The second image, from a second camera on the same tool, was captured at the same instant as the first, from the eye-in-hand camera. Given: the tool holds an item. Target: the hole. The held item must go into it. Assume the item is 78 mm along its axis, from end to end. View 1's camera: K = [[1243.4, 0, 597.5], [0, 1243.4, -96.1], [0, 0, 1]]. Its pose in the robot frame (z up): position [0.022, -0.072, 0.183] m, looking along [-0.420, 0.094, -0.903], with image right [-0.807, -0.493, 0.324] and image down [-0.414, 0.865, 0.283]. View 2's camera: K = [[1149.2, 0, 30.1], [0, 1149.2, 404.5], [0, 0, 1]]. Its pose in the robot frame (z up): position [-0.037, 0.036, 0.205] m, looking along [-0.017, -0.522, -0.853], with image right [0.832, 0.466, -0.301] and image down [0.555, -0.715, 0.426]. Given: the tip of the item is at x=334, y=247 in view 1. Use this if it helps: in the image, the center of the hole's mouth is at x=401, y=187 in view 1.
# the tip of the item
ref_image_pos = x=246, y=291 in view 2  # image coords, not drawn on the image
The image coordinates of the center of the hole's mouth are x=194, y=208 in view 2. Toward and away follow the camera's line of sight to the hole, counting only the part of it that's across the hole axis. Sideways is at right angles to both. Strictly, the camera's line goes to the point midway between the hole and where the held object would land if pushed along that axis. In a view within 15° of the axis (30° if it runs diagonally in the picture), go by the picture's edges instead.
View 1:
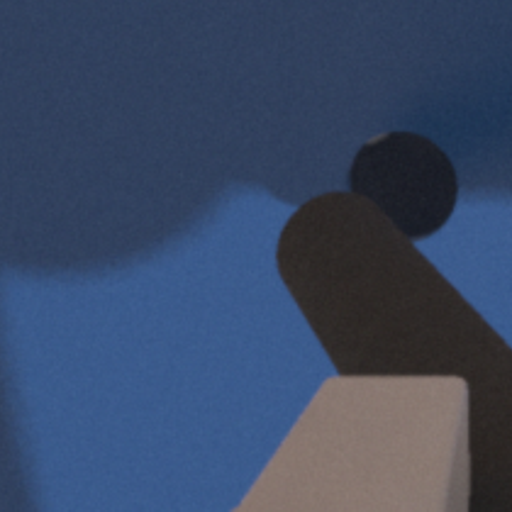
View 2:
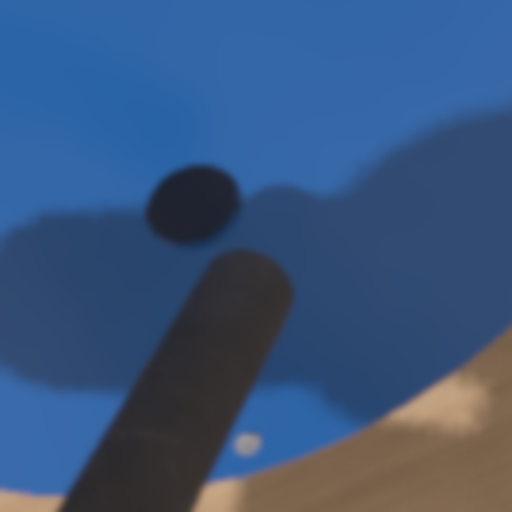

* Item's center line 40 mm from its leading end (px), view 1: x=469, y=424
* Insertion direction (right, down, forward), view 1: [0.07, -0.07, 1.00]
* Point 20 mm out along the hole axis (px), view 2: x=228, y=288
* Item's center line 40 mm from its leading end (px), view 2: x=135, y=494
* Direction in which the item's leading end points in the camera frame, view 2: [0.41, -0.58, 0.71]
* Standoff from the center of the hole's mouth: 0.0209 m
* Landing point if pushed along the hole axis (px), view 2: x=209, y=207
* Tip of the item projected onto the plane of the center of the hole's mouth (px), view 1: x=383, y=187
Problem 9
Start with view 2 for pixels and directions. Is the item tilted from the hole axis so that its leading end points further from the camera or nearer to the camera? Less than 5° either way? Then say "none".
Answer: Further
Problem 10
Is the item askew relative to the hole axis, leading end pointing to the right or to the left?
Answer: Right
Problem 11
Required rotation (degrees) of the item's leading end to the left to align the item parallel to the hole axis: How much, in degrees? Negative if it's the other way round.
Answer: 27
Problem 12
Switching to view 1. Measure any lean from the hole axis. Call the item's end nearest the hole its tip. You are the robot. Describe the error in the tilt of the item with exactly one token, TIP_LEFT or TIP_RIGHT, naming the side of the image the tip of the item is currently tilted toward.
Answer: TIP_LEFT
